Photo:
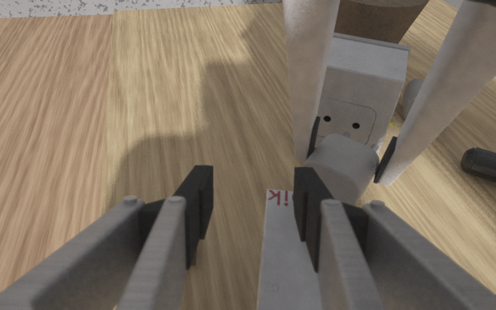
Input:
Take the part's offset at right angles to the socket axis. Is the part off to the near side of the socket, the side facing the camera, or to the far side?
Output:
far
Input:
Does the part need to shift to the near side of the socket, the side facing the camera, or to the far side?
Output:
near
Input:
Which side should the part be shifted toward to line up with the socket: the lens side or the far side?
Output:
the lens side
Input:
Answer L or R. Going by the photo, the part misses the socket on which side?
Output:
R
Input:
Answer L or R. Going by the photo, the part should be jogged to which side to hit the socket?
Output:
L
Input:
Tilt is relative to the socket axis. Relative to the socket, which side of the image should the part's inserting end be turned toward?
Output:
Left
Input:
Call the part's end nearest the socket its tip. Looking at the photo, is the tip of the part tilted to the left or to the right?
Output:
To the right.
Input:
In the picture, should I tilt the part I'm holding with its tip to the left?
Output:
Yes
